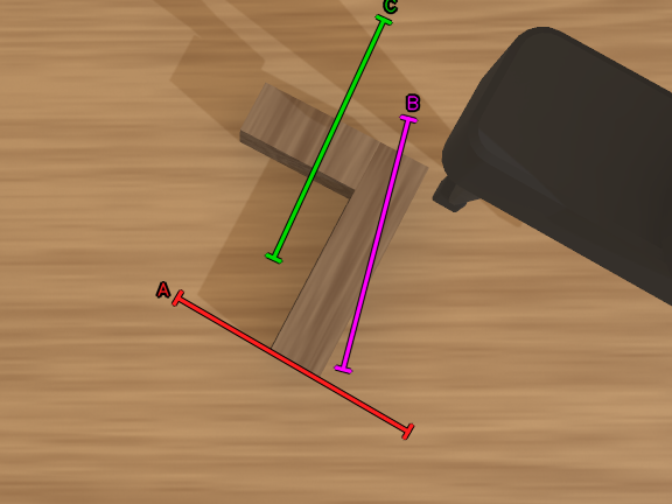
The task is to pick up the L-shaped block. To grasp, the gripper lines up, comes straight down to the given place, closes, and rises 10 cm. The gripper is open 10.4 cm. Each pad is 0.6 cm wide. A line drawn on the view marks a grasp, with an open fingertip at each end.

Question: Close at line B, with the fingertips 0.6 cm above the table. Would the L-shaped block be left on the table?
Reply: Yes.
